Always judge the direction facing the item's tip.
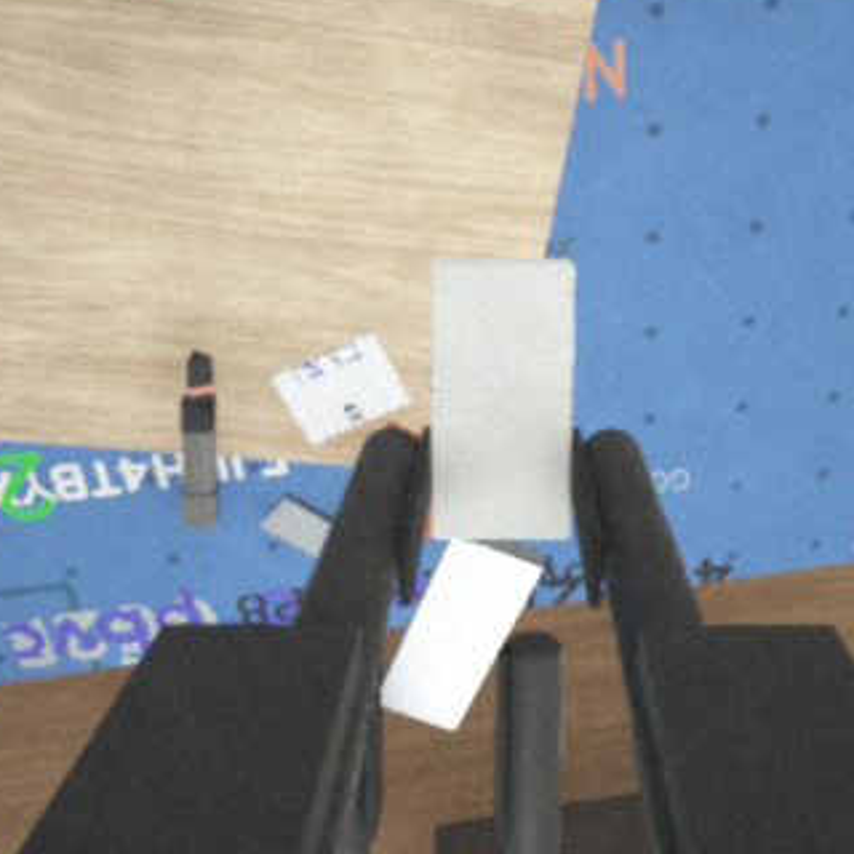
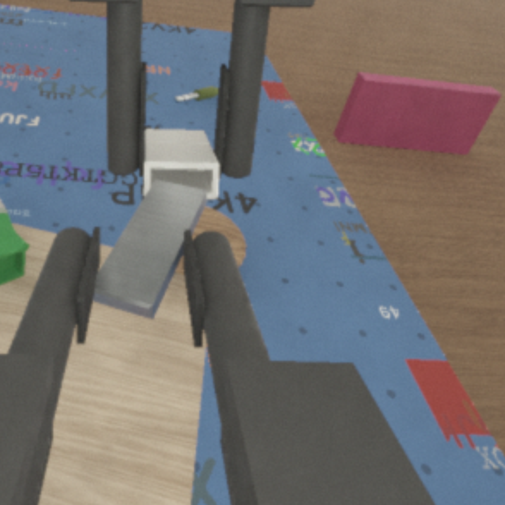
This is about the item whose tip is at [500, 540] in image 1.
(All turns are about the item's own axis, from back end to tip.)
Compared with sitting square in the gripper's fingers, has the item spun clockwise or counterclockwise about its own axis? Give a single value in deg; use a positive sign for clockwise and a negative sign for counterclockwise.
4
